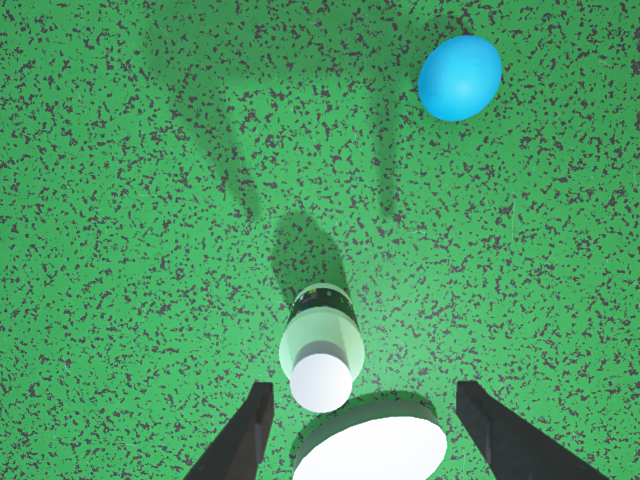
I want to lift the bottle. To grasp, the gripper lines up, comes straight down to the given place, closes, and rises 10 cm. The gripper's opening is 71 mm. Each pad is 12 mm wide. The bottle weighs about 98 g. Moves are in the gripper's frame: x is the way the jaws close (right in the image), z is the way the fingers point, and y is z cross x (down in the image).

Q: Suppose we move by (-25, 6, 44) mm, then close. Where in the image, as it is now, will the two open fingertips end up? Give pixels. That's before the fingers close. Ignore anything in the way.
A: (242, 360) and (374, 359)

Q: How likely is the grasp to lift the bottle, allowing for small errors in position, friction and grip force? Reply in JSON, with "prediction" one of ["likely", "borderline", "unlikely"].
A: {"prediction": "likely"}

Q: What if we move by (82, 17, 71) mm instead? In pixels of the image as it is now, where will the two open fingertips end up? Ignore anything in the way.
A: (424, 353) and (540, 352)

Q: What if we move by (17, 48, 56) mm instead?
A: (321, 417) and (442, 417)
